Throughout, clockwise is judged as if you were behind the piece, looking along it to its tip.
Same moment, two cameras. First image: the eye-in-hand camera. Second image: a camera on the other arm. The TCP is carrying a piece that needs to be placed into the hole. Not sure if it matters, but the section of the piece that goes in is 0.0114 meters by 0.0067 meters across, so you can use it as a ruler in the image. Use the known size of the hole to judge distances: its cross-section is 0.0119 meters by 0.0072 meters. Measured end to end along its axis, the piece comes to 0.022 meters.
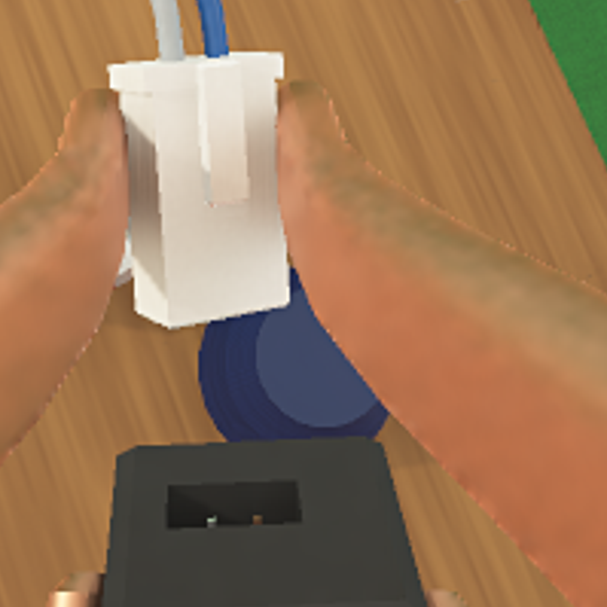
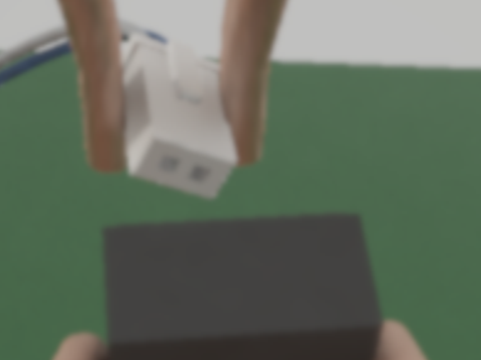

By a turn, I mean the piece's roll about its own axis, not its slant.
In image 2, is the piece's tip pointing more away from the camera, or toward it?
Toward
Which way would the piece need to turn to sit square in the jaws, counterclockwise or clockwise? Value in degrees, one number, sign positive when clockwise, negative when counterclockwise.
26.1
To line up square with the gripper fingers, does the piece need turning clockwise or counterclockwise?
Clockwise
